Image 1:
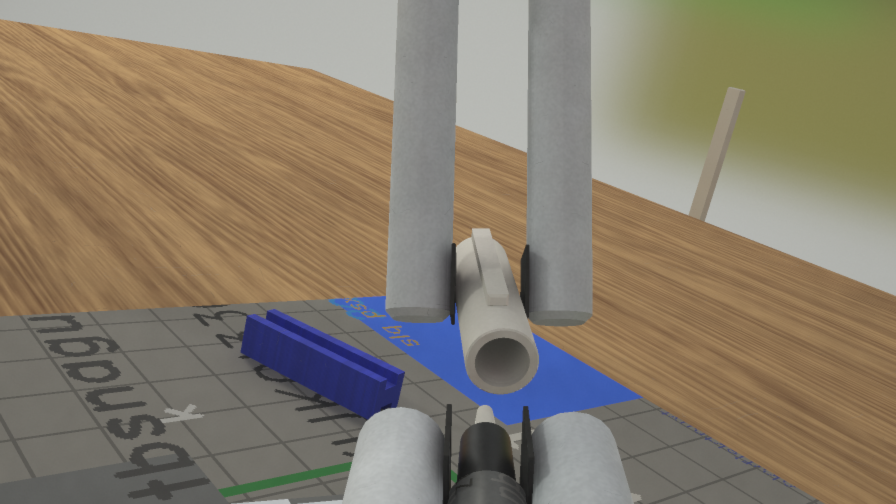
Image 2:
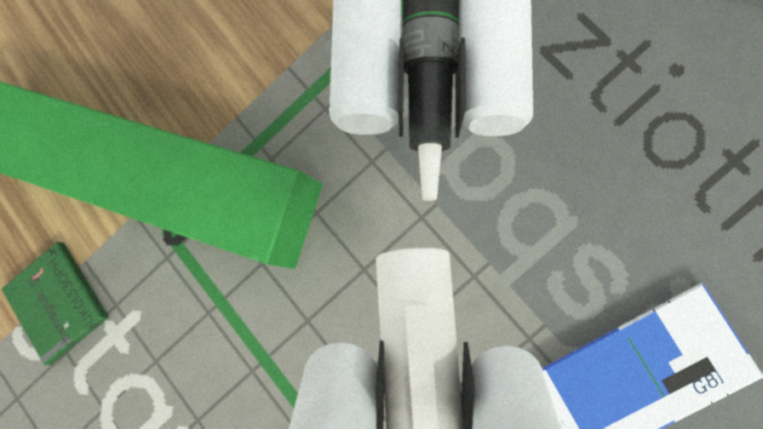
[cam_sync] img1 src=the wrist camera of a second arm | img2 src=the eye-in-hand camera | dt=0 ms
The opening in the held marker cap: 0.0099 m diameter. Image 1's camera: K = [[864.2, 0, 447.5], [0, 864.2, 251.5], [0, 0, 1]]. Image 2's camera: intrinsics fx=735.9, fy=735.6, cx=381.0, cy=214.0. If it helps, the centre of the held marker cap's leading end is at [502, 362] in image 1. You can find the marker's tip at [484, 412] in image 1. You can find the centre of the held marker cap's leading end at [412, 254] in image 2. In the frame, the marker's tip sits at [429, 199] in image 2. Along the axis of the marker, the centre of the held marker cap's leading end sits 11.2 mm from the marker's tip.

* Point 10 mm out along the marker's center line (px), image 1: [484, 384]
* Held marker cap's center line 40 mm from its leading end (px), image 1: [482, 277]
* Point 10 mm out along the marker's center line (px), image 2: [429, 251]
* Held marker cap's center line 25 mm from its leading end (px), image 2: [422, 395]
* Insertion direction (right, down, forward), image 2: [0.02, -0.98, 0.19]
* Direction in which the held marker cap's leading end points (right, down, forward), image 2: [-0.06, -0.97, 0.23]
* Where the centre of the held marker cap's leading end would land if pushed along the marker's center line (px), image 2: [413, 194]
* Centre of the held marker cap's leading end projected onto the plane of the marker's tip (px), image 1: [504, 392]
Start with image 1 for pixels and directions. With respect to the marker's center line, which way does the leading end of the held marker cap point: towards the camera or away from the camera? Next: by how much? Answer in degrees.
Away, 3 deg
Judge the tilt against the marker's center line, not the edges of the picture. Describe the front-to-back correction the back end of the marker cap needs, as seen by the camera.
Leaning away from the camera
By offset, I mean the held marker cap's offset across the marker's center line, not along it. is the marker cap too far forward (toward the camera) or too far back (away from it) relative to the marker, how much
too far forward, 4 mm
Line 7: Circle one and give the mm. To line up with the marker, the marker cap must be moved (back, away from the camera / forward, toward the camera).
Back, away from the camera, 4 mm
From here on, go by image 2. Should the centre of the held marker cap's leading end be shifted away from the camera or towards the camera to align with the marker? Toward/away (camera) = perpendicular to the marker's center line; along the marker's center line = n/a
Away
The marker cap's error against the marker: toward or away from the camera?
Toward
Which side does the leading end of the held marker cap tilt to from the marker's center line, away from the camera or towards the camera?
Away
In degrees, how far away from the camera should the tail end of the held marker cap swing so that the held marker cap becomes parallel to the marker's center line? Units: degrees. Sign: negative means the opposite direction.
2
